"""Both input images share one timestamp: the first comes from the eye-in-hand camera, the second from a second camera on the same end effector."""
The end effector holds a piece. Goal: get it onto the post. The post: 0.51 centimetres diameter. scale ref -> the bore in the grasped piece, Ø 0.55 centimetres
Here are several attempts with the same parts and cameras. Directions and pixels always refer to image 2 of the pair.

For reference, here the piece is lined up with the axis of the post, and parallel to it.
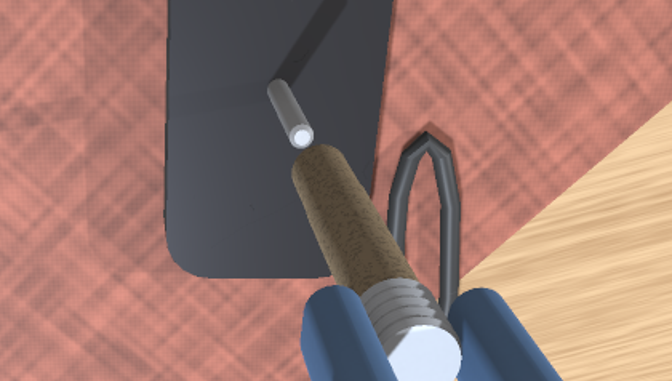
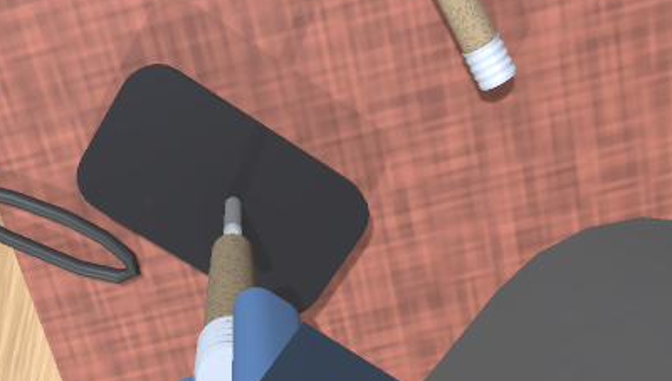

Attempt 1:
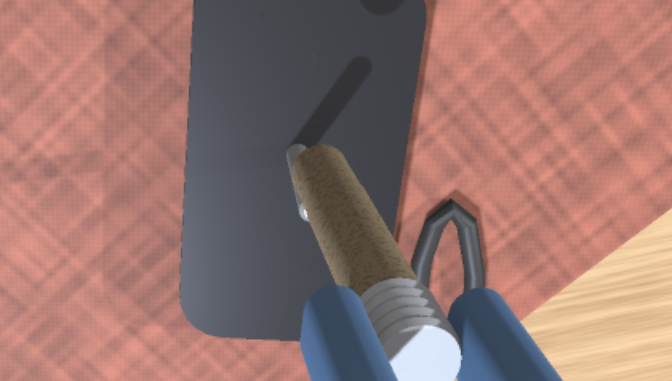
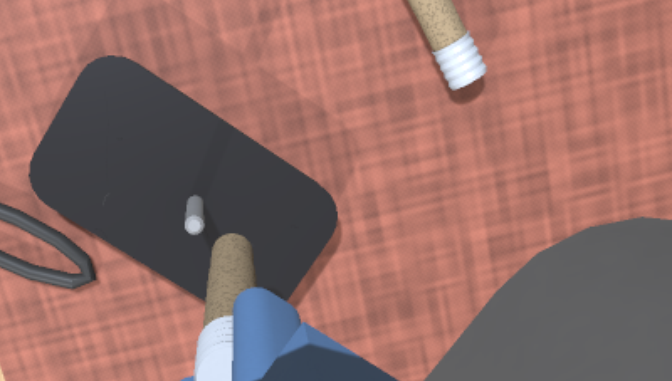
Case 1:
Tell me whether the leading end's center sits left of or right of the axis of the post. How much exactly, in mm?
right, 9.7 mm
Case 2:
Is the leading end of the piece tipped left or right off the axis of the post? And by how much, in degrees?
right, 2 deg
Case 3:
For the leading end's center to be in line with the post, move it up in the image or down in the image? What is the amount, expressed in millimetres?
up, 5.6 mm
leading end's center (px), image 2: (232, 253)
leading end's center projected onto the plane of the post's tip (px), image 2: (231, 246)

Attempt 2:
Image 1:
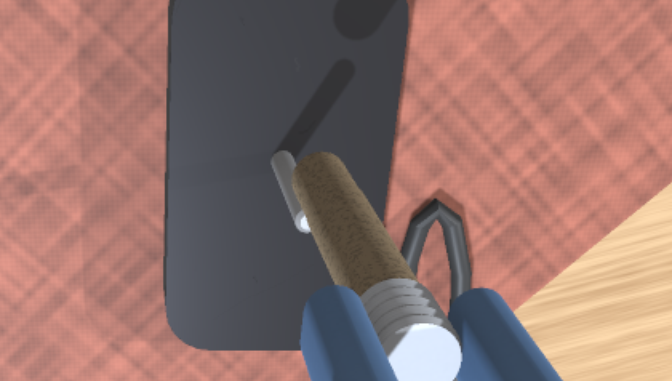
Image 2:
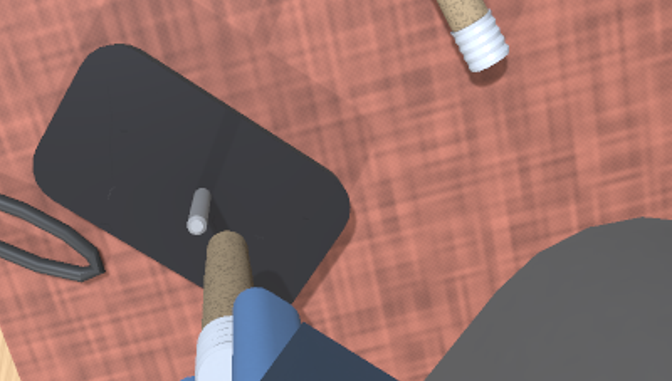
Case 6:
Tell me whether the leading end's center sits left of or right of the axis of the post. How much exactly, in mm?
right, 8.5 mm
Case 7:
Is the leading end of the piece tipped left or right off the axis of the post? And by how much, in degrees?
left, 1 deg
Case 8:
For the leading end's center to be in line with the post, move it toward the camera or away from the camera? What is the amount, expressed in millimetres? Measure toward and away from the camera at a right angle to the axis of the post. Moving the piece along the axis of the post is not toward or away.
toward, 4.9 mm
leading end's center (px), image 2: (227, 250)
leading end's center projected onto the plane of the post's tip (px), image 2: (227, 248)

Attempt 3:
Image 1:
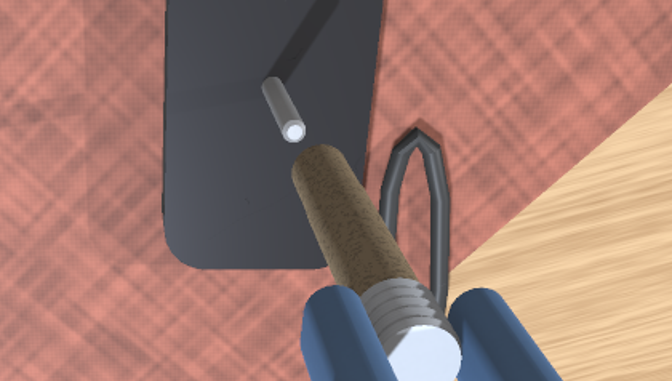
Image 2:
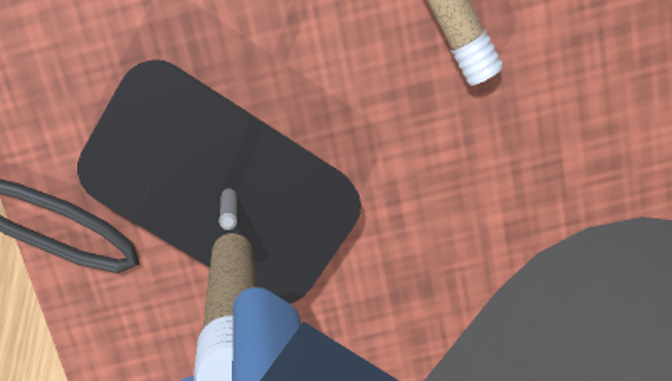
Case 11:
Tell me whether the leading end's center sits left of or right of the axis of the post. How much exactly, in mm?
right, 1.4 mm
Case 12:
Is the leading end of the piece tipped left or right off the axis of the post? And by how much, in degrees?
0 deg
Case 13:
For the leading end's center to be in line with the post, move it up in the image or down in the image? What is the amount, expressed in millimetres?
up, 0.9 mm
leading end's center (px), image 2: (232, 253)
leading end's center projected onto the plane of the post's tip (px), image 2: (232, 225)

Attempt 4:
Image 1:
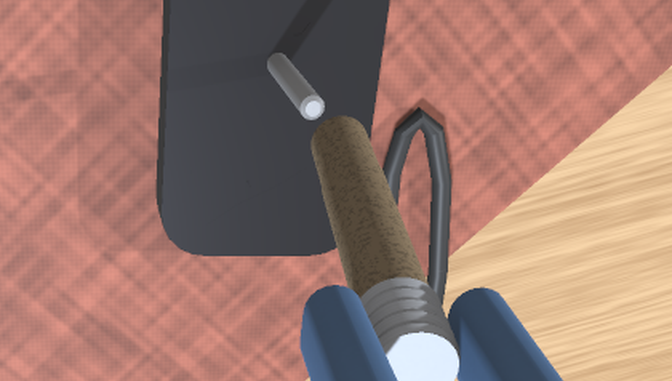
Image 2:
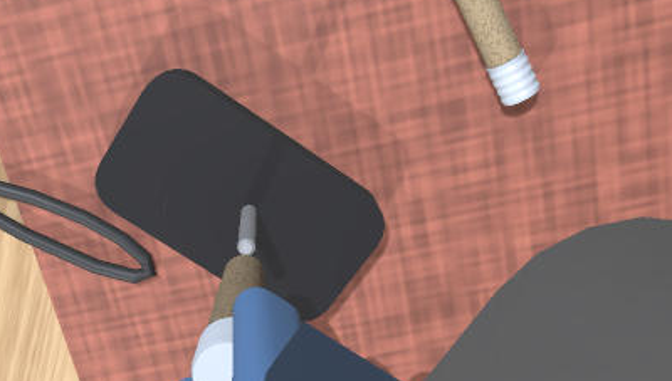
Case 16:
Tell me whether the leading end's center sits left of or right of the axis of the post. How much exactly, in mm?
0.0 mm
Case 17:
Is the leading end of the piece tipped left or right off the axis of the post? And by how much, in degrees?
right, 1 deg
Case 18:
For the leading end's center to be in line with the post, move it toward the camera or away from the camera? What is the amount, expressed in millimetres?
away, 0.1 mm
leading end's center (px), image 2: (244, 274)
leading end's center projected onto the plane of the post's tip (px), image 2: (246, 247)
